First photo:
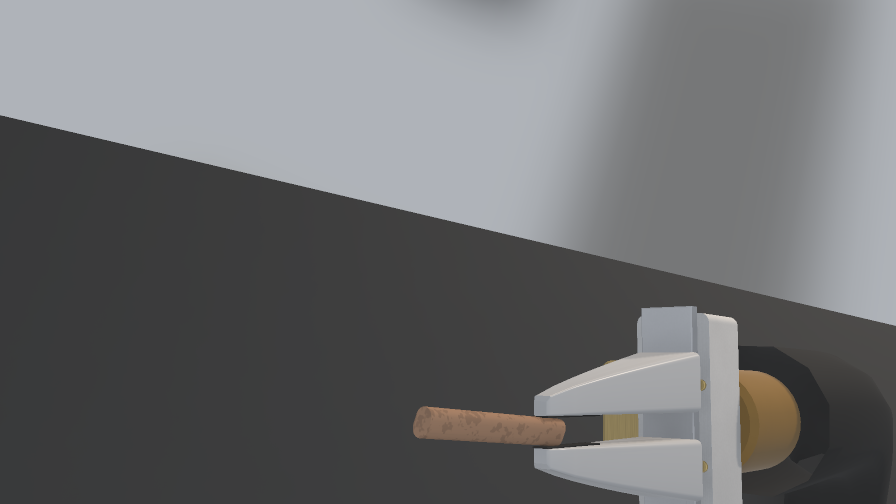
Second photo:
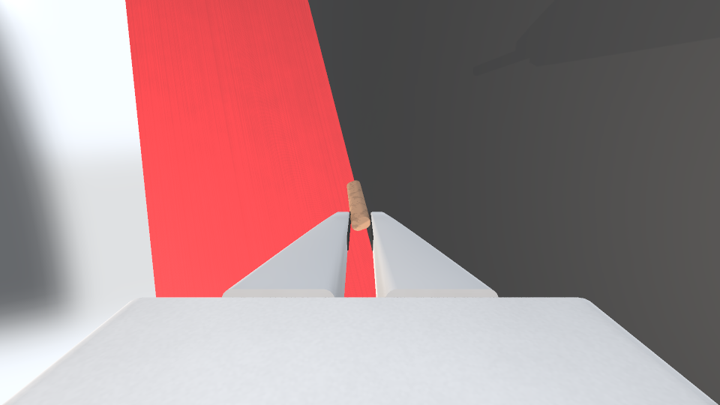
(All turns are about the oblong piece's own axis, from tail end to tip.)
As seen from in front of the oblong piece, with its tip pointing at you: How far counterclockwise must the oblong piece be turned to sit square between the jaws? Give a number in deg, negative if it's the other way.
19

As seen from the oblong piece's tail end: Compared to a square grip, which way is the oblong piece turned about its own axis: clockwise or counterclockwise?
Counterclockwise
